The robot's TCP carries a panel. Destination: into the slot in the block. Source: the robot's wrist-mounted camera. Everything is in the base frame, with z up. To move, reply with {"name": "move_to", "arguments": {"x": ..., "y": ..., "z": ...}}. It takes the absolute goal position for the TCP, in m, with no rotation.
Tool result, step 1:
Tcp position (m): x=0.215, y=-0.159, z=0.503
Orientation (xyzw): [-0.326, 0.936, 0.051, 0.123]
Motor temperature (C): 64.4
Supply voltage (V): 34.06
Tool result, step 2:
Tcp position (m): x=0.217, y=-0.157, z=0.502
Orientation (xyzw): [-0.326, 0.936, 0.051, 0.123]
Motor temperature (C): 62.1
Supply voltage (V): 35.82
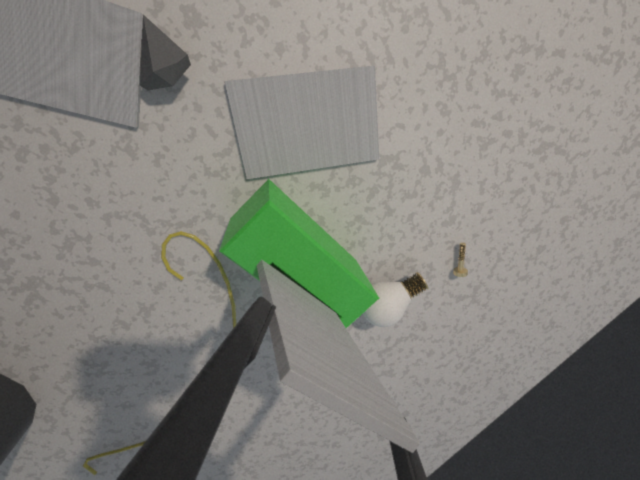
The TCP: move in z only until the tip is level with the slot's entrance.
{"name": "move_to", "arguments": {"x": 0.217, "y": -0.157, "z": 0.501}}
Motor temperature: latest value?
62.1 C
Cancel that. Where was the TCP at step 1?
x=0.215, y=-0.159, z=0.503
